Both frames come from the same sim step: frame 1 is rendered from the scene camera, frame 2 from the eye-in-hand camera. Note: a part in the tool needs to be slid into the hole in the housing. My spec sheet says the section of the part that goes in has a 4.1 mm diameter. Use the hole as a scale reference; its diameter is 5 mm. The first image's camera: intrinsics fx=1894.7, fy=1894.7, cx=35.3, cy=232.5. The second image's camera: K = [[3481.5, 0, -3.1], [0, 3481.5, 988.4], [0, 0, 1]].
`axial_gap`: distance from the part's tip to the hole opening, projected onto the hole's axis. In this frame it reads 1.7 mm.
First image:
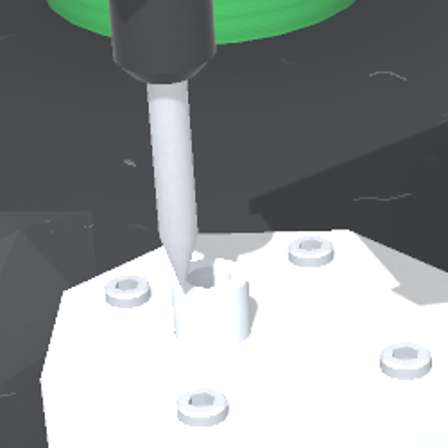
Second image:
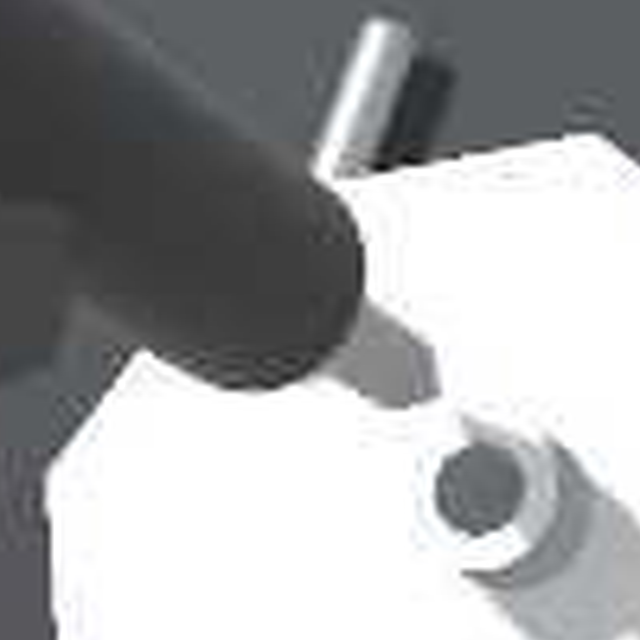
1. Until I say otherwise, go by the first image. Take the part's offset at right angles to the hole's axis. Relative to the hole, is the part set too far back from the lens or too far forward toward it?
Too far forward toward the lens, 4.3 mm.
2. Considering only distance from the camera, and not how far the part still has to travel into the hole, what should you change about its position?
Move it farther from the camera
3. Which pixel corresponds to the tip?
(182, 284)
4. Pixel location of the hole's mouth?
(209, 277)
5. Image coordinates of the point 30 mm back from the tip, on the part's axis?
(162, 23)
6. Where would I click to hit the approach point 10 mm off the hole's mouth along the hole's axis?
(203, 195)
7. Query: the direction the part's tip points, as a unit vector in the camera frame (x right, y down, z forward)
[0.10, 0.89, 0.45]
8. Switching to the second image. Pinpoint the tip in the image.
(434, 394)
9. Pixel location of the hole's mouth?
(478, 489)
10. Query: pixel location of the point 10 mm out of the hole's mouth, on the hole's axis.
(420, 455)
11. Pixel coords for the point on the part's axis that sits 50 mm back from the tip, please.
(51, 146)
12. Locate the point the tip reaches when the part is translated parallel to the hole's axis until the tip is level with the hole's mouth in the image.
(444, 400)
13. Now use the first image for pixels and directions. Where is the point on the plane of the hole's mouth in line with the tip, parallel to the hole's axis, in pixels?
(183, 298)
